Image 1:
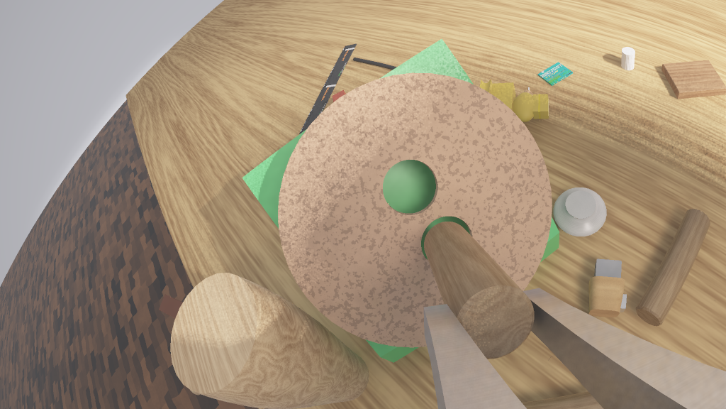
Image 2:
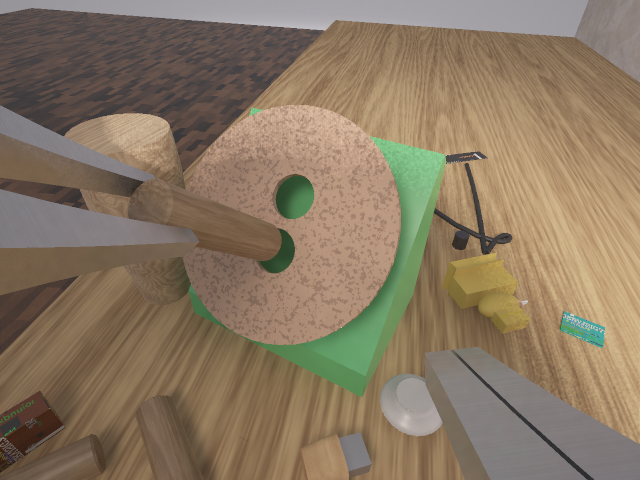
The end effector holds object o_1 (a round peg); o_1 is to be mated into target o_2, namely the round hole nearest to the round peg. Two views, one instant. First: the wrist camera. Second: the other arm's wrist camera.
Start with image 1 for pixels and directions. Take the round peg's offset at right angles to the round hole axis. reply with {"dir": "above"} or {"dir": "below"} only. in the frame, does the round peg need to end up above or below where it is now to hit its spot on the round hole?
{"dir": "below"}
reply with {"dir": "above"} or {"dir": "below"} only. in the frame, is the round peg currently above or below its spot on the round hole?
{"dir": "above"}
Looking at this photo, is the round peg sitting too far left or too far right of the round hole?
It's sitting too far left.
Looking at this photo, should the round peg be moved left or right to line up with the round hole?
It should be moved right.
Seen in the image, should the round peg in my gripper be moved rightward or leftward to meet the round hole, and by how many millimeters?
Rightward, 3 mm
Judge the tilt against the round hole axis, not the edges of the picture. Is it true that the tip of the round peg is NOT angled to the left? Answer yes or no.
yes
